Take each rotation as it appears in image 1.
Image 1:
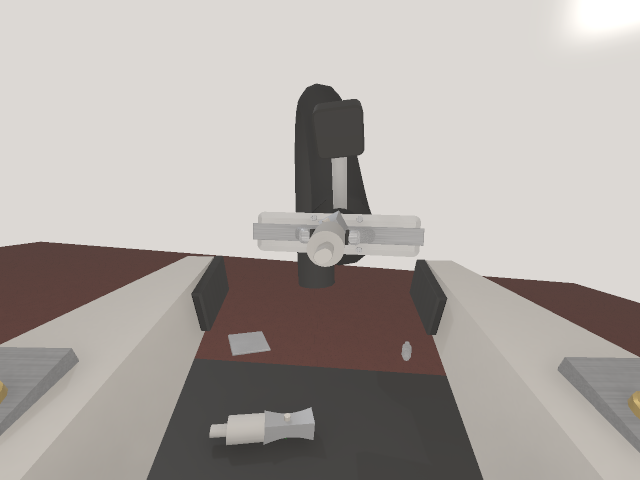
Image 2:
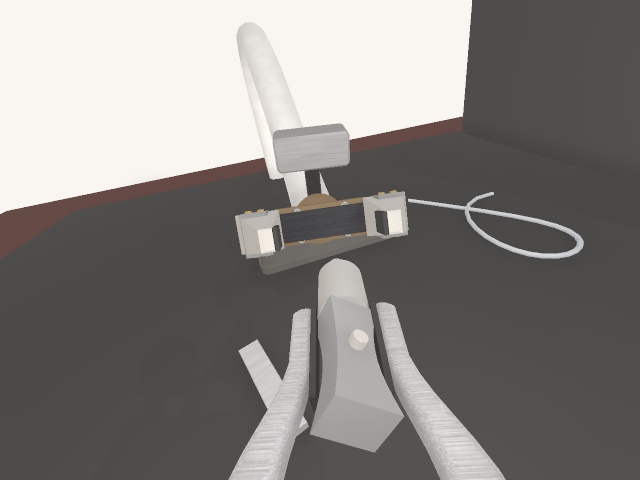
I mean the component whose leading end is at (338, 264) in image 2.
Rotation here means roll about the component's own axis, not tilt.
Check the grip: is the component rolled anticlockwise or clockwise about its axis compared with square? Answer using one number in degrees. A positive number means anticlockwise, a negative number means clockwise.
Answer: 29
